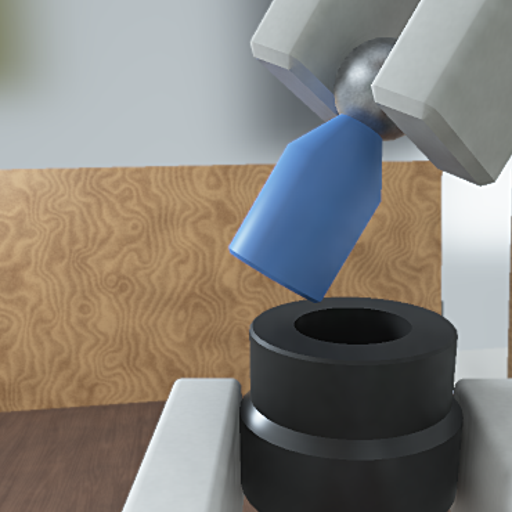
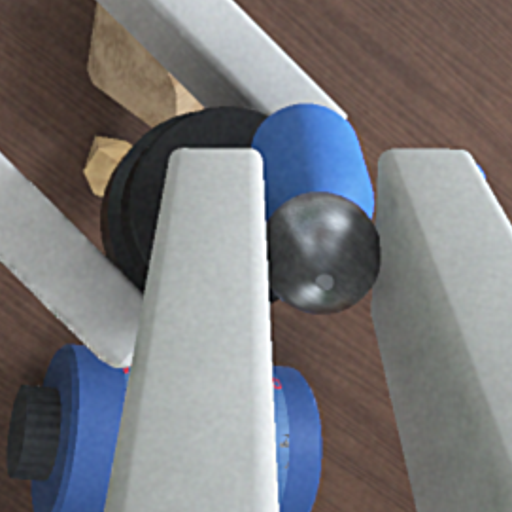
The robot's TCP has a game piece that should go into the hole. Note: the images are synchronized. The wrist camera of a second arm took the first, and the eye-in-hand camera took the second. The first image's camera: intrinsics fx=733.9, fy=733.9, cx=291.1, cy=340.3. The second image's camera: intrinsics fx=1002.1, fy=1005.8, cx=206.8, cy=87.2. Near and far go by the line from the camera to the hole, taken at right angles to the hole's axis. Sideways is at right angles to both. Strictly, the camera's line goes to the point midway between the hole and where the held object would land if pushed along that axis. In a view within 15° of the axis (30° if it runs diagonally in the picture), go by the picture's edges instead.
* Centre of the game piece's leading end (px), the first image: [273, 277]
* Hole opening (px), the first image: [352, 324]
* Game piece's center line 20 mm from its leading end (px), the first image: [354, 138]
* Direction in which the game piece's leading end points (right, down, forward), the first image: [-0.51, 0.85, 0.10]
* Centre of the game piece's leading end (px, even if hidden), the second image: [304, 153]
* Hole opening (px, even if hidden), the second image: [231, 206]
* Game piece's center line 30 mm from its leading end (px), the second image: [322, 267]
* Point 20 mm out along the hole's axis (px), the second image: [273, 190]
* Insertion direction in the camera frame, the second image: [-0.20, 0.20, 0.96]
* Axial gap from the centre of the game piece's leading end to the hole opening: 6 mm
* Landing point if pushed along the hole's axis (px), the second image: [291, 159]
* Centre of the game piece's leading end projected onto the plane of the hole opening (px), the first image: [273, 320]

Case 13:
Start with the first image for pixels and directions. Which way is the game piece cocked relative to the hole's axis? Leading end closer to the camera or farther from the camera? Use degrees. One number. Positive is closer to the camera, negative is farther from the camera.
14

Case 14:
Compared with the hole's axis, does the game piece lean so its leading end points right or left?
Left

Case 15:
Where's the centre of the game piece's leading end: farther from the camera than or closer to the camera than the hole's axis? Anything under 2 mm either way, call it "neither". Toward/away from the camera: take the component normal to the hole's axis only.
neither
